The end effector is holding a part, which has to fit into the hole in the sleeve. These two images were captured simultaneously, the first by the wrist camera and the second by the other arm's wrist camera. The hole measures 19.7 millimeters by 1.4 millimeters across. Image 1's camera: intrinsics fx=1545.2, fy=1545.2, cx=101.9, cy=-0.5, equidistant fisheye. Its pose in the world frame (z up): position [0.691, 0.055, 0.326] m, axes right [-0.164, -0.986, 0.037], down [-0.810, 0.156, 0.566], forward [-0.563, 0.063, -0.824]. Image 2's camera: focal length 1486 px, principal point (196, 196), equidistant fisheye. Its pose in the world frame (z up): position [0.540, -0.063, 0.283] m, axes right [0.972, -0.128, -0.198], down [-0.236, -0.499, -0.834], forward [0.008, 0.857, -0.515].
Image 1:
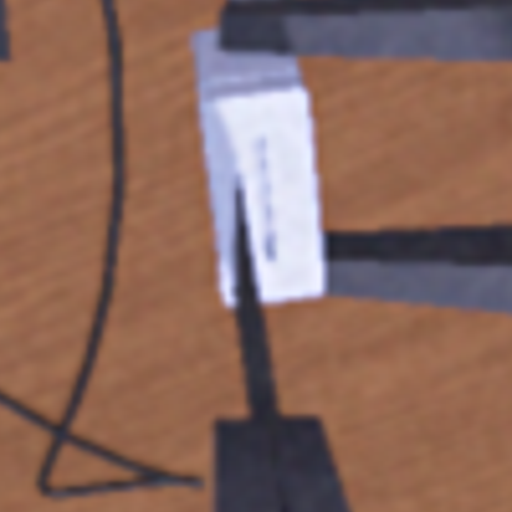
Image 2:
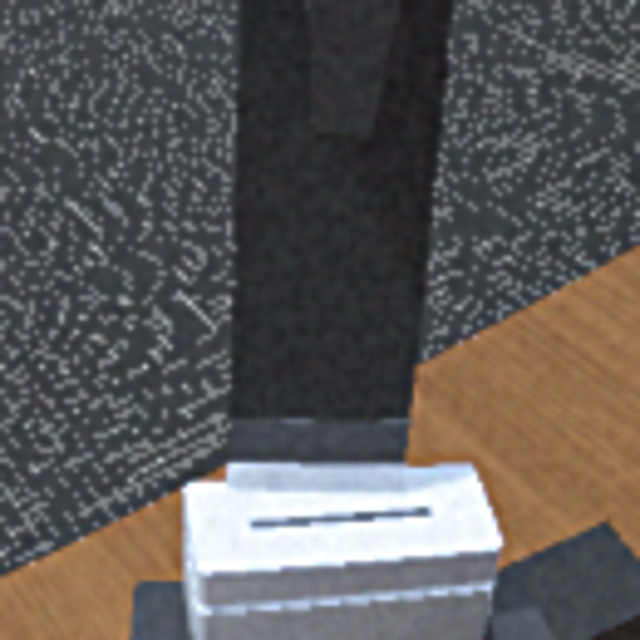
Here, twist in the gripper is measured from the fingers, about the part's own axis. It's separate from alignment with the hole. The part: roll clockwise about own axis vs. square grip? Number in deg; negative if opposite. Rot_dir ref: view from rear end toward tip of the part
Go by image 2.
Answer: 1

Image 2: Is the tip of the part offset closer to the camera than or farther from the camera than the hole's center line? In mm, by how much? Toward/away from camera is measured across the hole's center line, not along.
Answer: Farther, 3.7 mm

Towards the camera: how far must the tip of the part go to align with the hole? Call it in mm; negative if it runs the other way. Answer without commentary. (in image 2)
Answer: 3.7

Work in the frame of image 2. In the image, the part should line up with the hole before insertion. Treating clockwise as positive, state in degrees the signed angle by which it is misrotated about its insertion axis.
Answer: +8°

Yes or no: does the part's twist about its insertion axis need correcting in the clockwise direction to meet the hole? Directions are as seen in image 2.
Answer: No
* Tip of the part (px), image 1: (234, 220)
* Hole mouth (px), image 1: (264, 201)
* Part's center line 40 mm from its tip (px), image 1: (260, 399)
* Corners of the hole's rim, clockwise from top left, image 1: (252, 138), (262, 137), (276, 261), (265, 263)
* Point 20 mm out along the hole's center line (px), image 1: (279, 282)
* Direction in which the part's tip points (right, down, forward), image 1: [0.00, -0.38, 0.92]
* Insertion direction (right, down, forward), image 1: [0.00, -0.38, 0.92]
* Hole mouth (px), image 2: (341, 516)
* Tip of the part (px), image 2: (314, 490)
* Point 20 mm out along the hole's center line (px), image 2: (355, 366)
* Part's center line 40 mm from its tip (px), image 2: (337, 166)
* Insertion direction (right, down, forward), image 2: [-0.01, 0.86, 0.50]
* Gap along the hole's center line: 0.2 mm
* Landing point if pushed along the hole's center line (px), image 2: (314, 491)
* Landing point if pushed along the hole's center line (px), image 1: (234, 219)

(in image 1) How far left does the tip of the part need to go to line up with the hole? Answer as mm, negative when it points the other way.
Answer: -4.4

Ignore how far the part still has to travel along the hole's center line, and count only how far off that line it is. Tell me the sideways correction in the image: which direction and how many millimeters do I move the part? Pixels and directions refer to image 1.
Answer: Right, 4.4 mm
